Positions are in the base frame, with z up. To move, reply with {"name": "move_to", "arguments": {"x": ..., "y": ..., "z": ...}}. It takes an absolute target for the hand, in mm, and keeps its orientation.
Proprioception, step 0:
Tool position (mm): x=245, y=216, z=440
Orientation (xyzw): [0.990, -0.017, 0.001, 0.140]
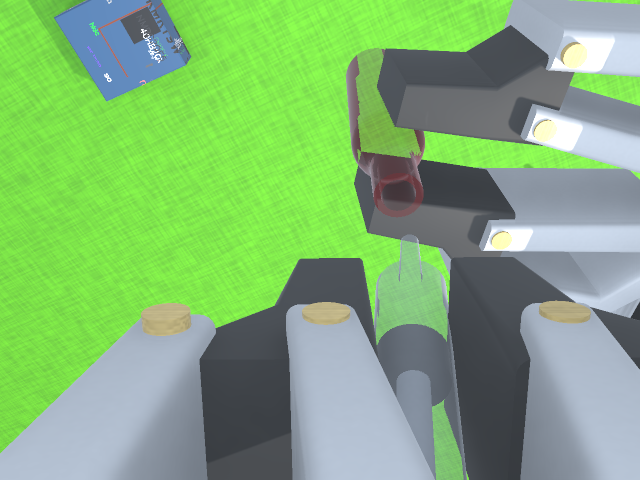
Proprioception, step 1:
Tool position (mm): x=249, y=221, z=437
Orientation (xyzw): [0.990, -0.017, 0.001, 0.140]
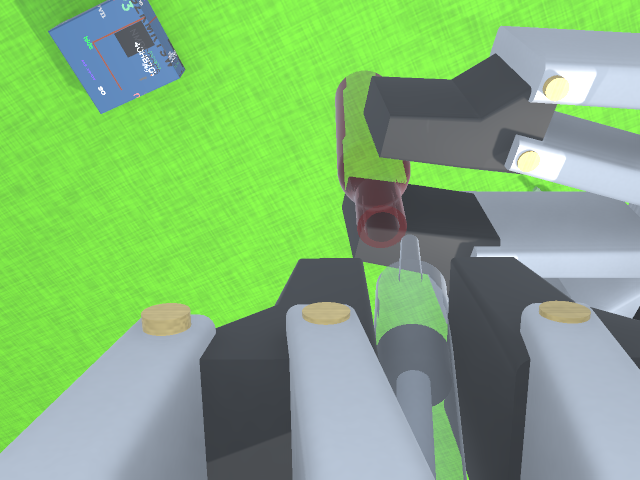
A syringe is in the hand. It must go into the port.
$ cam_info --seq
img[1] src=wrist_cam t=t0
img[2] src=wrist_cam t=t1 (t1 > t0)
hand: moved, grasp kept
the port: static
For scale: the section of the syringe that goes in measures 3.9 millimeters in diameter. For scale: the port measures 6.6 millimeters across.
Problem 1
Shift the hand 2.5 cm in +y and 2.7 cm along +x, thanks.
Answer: {"name": "move_to", "arguments": {"x": 276, "y": 246, "z": 437}}
